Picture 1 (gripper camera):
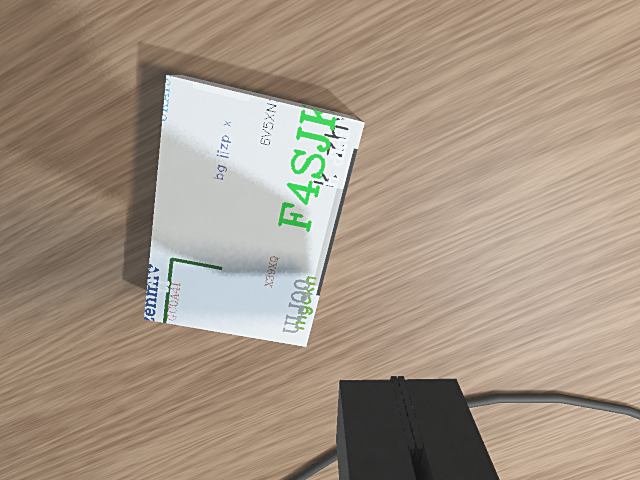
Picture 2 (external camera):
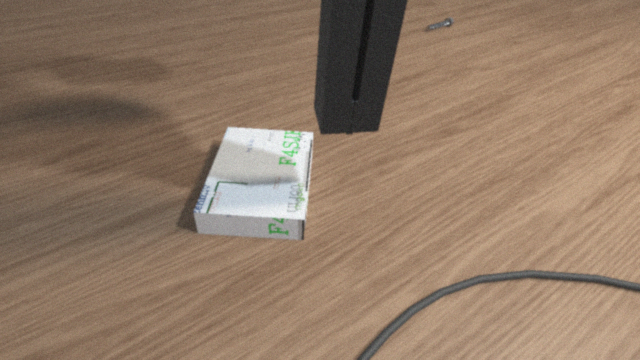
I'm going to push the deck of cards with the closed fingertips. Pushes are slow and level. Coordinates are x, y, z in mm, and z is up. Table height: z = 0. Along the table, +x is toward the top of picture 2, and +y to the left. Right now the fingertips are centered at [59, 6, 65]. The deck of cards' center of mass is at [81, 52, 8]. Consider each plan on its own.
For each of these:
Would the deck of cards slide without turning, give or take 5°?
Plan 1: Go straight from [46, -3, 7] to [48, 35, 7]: No.
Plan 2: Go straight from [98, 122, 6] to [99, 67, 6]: No.
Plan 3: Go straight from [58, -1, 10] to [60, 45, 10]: No.
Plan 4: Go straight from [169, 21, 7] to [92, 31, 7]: No.
